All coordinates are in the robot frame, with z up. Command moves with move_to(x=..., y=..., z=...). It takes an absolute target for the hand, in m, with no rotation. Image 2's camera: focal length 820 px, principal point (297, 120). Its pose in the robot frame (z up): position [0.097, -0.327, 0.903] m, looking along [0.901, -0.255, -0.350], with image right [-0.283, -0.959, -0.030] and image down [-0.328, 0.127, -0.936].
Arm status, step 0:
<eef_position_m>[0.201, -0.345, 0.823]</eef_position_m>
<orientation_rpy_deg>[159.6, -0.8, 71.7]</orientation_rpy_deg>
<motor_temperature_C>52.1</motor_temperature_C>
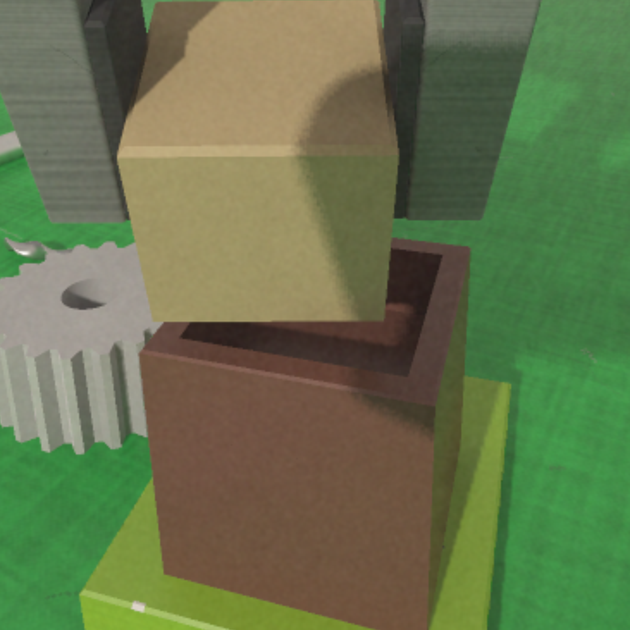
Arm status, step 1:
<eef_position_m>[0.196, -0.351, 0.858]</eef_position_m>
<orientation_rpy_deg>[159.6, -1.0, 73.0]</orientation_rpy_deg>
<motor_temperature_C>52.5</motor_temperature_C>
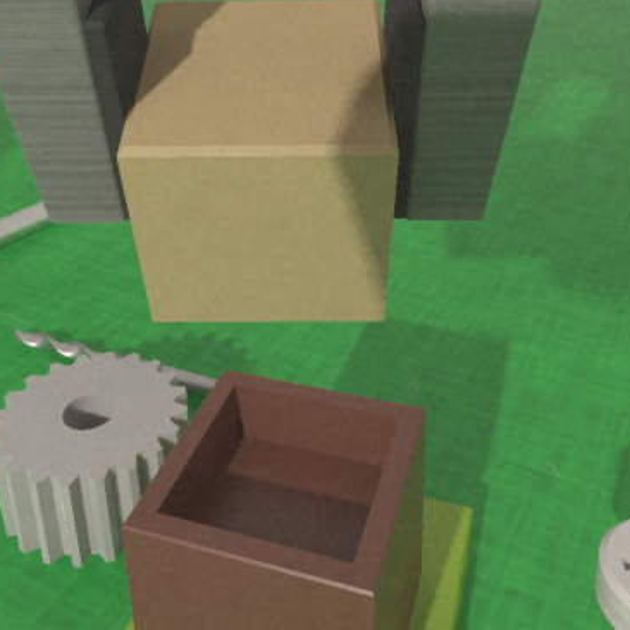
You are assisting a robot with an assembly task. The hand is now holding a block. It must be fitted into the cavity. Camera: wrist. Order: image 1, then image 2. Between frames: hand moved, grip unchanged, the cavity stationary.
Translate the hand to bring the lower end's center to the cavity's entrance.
move_to(x=0.198, y=-0.352, z=0.814)
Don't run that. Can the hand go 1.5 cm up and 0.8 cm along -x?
move_to(x=0.188, y=-0.351, z=0.873)
